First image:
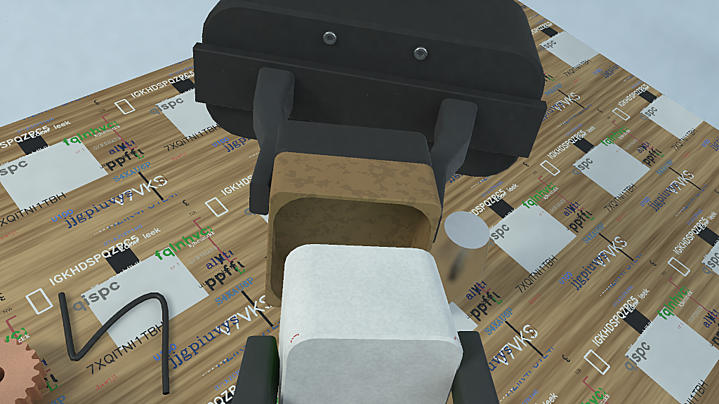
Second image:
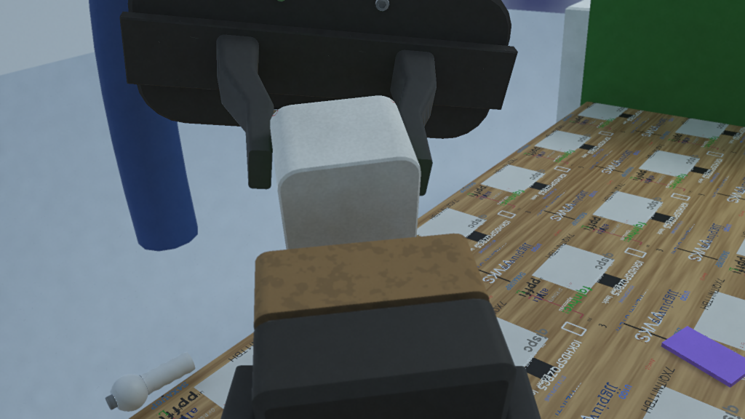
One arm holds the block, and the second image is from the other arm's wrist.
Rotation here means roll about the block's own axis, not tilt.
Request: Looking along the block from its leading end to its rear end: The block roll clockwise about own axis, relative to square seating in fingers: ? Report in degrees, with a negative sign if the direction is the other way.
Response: -9
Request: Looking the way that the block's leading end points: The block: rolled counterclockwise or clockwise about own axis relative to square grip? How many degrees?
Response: clockwise, 9 deg
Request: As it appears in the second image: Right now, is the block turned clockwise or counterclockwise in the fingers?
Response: counterclockwise
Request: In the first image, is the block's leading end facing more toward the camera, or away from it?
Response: away
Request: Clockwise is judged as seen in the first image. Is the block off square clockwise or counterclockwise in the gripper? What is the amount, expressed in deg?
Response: clockwise, 9 deg
